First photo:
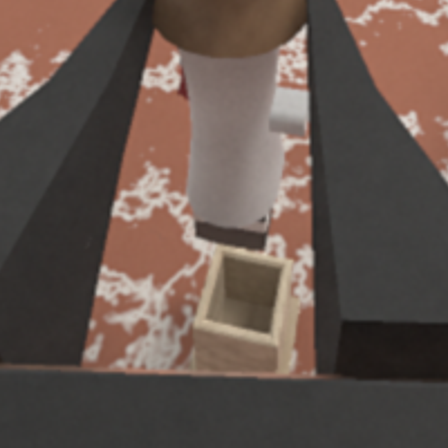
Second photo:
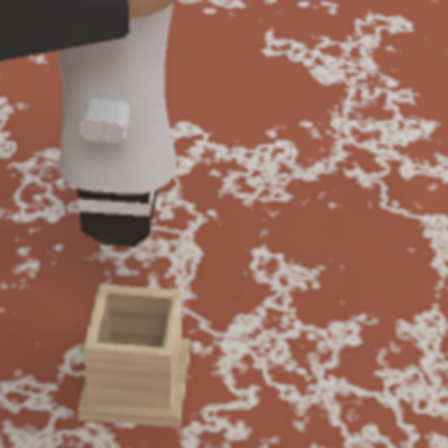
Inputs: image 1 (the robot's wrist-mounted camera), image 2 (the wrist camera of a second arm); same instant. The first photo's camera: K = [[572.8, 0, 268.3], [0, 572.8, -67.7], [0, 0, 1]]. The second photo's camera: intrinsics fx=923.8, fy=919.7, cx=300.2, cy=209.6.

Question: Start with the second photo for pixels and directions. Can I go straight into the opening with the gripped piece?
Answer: Not yet. Move the gripped piece 2 mm right and 1 mm closer to the camera. Then guide it straight in.
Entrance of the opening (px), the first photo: [244, 291]
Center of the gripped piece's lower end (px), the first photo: [238, 233]
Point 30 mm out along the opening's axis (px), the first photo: [243, 202]
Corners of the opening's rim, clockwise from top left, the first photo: [222, 253], [282, 266], [269, 333], [204, 318]
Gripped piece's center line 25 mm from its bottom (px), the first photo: [236, 143]
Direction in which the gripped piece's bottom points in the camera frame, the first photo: [-0.01, 0.86, 0.51]
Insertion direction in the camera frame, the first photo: [-0.01, 0.86, 0.51]
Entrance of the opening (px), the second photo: [134, 317]
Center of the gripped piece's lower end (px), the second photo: [121, 235]
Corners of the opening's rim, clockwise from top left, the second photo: [107, 290], [170, 296], [162, 345], [95, 340]
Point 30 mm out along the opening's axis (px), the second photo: [129, 212]
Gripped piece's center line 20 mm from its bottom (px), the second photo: [117, 155]
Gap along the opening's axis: 23 mm
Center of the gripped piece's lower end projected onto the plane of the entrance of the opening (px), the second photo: [126, 315]
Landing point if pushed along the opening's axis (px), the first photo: [240, 299]
